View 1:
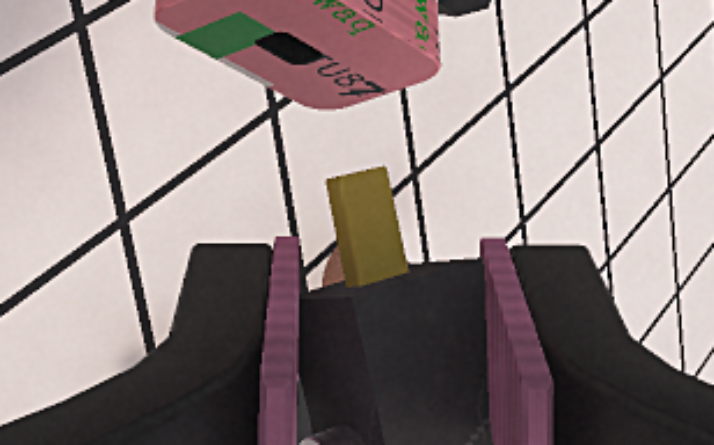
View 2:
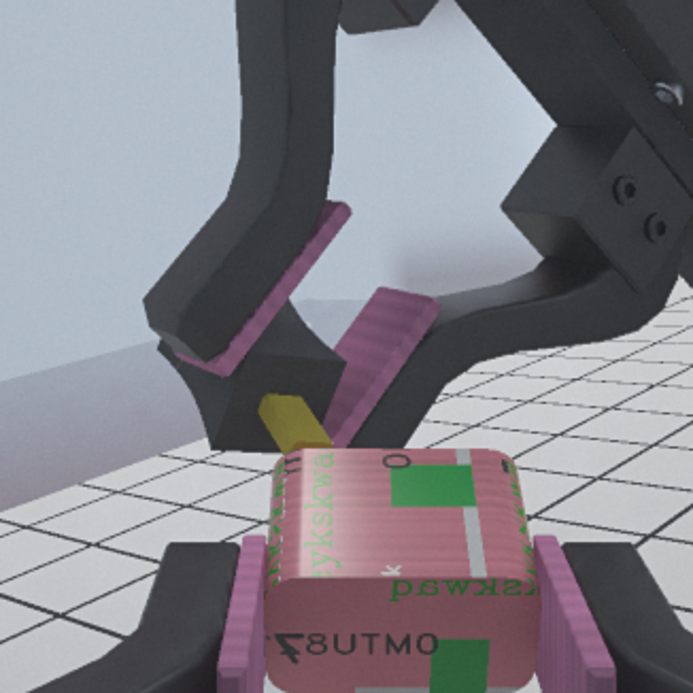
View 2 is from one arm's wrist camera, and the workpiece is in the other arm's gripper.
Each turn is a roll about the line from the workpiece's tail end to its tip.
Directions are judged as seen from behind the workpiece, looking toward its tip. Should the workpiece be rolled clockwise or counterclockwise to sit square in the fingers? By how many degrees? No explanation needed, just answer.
counterclockwise, 30°
